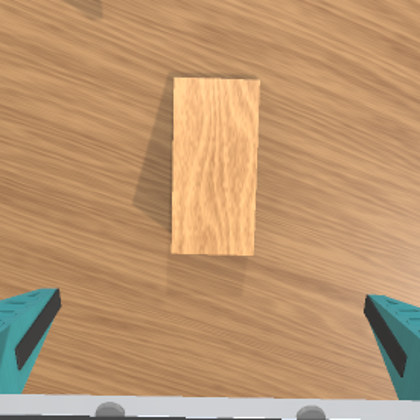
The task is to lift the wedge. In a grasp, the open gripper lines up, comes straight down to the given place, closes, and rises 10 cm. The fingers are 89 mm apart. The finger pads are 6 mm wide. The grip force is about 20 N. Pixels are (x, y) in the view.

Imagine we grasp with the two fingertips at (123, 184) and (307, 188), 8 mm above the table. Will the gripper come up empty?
No.
